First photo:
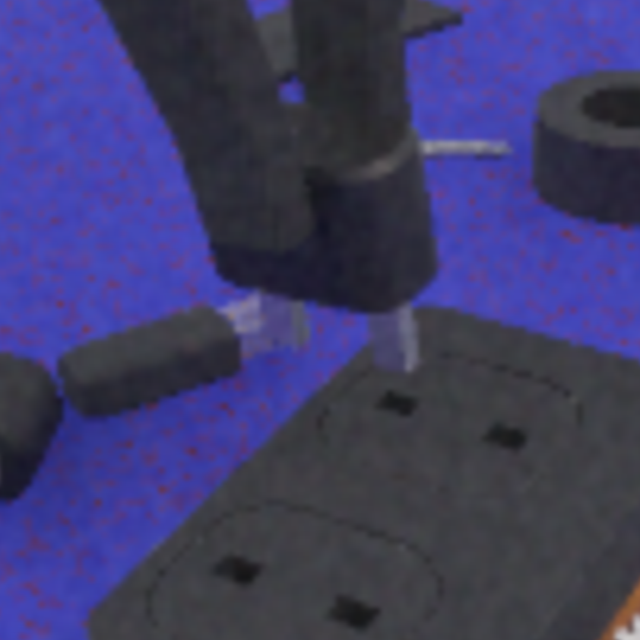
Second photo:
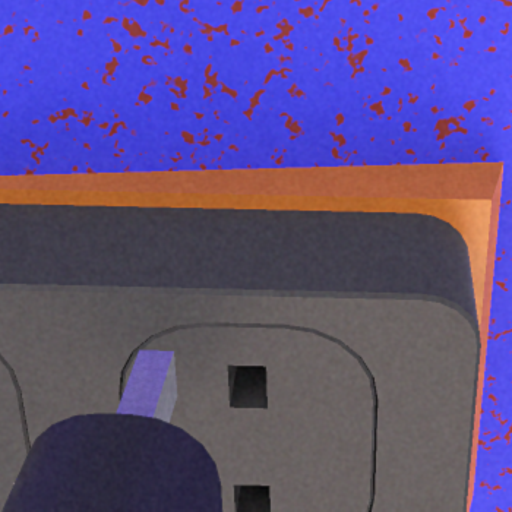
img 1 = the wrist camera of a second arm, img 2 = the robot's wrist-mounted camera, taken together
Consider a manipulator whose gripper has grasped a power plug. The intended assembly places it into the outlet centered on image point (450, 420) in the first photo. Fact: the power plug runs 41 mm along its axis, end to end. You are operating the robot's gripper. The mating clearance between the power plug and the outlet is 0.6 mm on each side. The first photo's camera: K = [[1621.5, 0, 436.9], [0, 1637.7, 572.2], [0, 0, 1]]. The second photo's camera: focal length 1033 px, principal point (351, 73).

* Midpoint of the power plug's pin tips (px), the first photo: (343, 353)
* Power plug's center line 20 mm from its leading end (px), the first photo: (322, 250)
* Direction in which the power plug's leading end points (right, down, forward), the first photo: [0.13, 0.74, 0.66]
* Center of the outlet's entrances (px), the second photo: (250, 447)
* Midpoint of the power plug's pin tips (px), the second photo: (165, 444)
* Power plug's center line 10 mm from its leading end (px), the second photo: (147, 508)
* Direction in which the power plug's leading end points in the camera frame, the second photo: [0.04, -0.39, 0.92]
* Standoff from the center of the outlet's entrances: 14.5 mm
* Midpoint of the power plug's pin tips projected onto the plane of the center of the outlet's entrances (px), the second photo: (185, 361)
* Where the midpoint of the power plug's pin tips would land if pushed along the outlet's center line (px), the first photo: (352, 422)
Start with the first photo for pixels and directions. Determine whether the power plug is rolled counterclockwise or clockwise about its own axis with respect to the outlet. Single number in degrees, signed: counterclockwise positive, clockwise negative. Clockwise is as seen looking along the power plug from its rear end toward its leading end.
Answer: 0.8
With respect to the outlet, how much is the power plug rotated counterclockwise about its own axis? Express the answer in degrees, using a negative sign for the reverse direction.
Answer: 0.8
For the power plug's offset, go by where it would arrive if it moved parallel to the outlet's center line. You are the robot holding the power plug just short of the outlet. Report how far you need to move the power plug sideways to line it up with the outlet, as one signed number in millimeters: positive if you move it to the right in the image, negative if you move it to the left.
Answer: +17.2 mm
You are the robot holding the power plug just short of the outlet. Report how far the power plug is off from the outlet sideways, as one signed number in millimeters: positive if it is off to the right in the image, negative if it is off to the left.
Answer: -17.2 mm
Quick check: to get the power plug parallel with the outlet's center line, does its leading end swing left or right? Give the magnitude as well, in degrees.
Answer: 3.6 deg left
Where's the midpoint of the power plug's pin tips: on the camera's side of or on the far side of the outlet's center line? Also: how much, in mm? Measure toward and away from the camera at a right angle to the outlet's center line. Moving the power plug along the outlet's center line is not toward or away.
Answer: 2.2 mm to the far side
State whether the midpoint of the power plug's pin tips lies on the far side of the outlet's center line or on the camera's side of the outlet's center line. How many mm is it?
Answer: 2.2 mm to the far side
